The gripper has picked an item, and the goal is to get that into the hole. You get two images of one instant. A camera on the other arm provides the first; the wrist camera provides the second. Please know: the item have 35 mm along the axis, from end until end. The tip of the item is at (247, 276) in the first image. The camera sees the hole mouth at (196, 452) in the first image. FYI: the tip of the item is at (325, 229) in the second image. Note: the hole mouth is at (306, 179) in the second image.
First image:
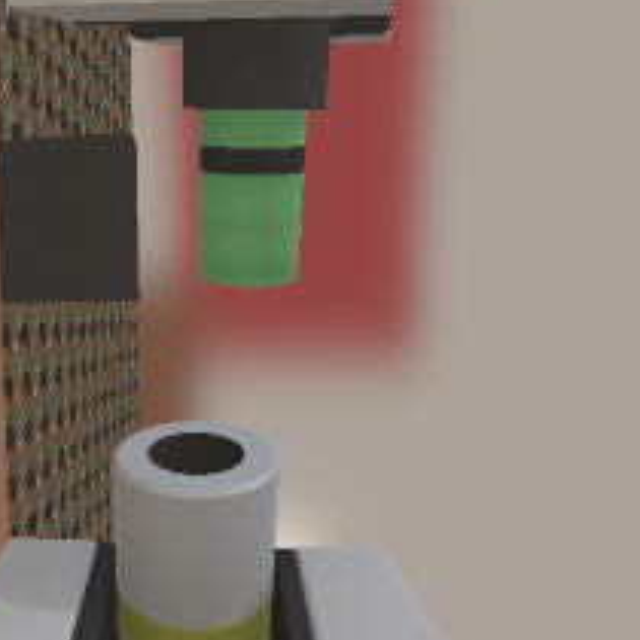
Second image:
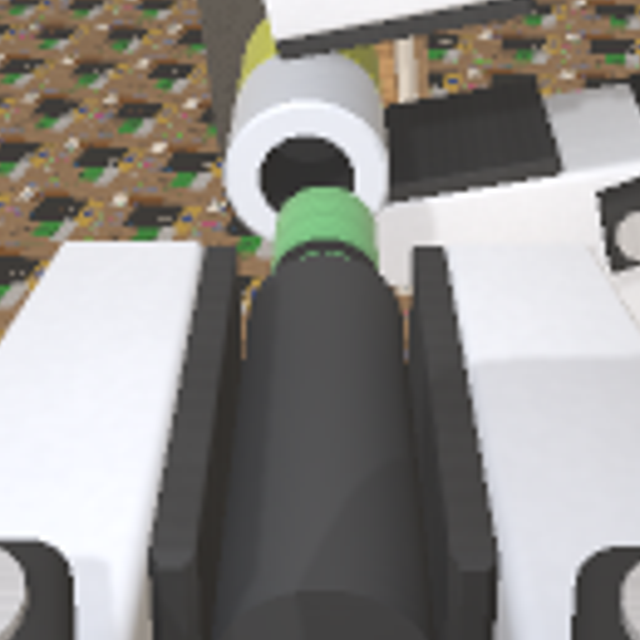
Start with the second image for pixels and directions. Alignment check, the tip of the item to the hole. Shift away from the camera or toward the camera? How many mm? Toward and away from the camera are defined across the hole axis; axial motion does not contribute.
away, 3.8 mm
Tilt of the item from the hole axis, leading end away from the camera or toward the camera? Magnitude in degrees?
0°
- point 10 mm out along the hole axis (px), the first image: (197, 330)
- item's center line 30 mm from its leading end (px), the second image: (323, 581)
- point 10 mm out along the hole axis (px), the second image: (304, 244)
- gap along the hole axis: 14.6 mm
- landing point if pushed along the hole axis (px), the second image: (326, 135)
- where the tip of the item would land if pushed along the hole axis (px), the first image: (240, 466)
